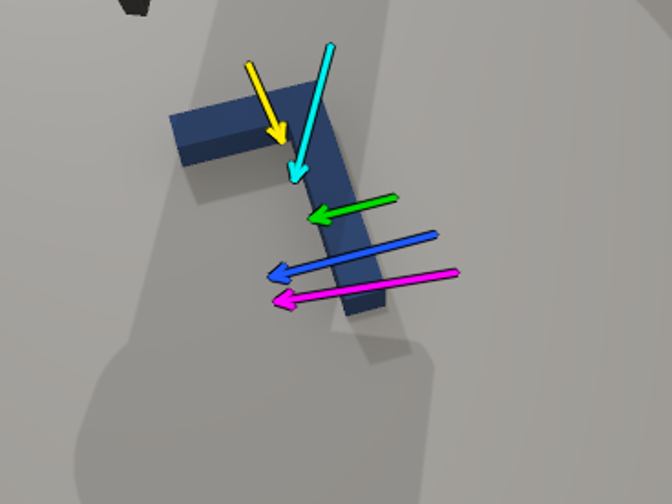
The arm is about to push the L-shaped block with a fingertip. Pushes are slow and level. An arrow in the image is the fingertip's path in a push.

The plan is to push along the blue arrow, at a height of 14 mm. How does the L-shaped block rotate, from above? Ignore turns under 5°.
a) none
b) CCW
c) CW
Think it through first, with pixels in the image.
The push goes from (434, 234) to (271, 276).
In the image, it goes mostly left.
The center of mass is at (298, 173). Projected to the push's height, it's at (297, 168).
The push's line passes below the center of mass.
Pushing left, below the center of mass, turns it clockwise.
Answer: c
